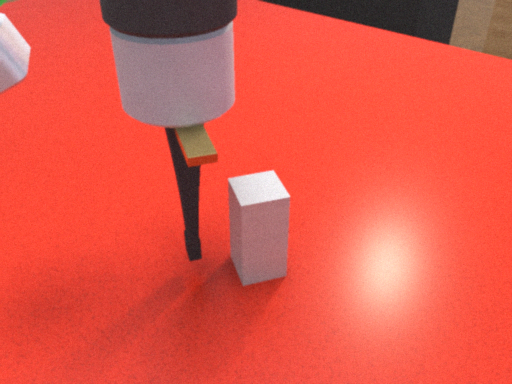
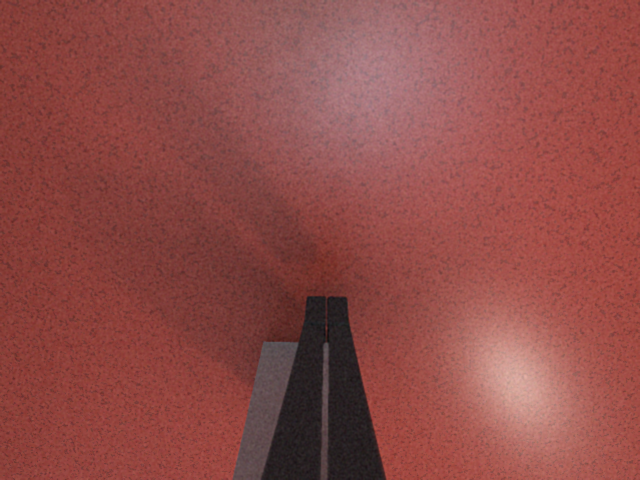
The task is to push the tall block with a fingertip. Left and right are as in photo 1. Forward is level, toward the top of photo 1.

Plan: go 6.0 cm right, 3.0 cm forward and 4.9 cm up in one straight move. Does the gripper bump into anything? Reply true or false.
true
